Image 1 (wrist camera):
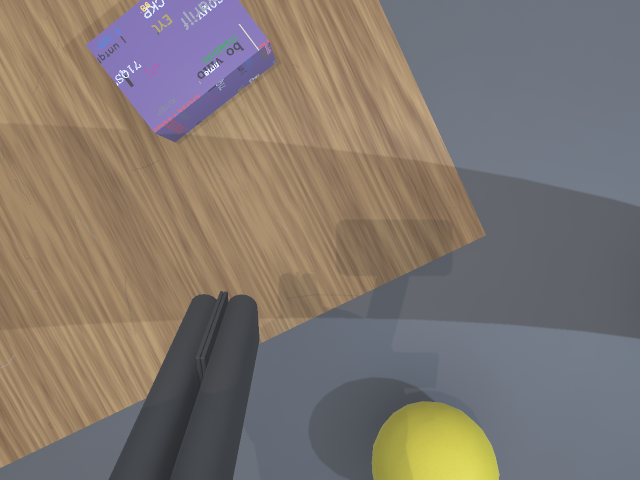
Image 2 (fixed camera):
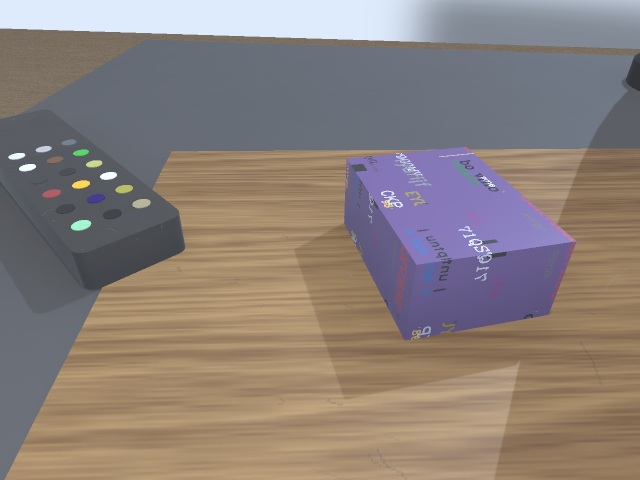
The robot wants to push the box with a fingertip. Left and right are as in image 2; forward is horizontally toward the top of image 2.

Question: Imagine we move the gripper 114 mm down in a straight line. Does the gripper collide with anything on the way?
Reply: No.
